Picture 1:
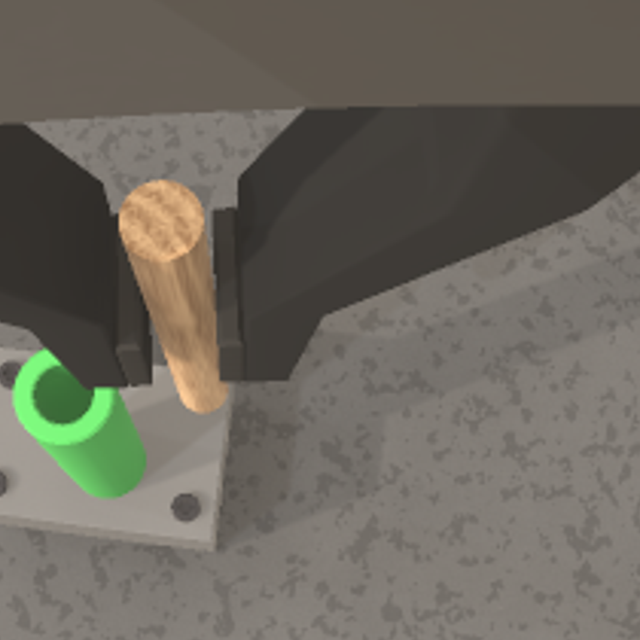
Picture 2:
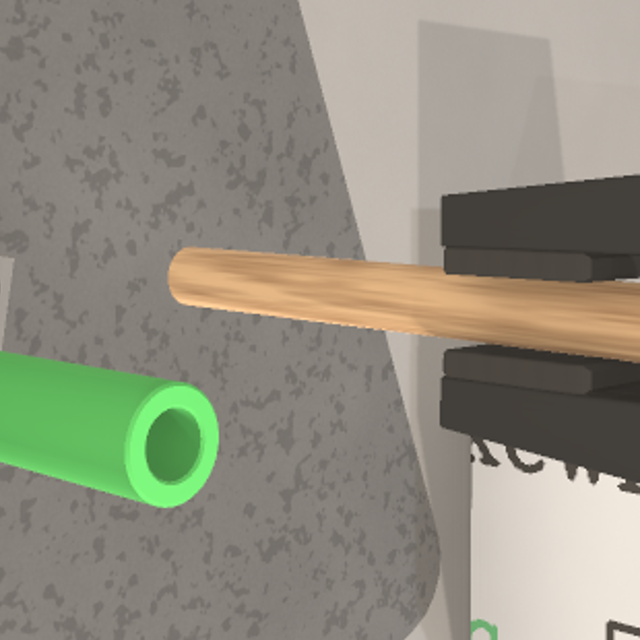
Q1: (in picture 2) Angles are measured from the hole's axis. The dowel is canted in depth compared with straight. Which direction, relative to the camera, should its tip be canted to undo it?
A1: Away from the camera
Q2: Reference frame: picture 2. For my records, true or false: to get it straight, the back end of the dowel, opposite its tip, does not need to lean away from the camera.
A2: True
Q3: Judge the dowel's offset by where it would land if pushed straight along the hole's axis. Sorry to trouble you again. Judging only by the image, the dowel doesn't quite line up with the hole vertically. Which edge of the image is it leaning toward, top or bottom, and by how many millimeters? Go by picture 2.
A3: Top, 19.0 mm
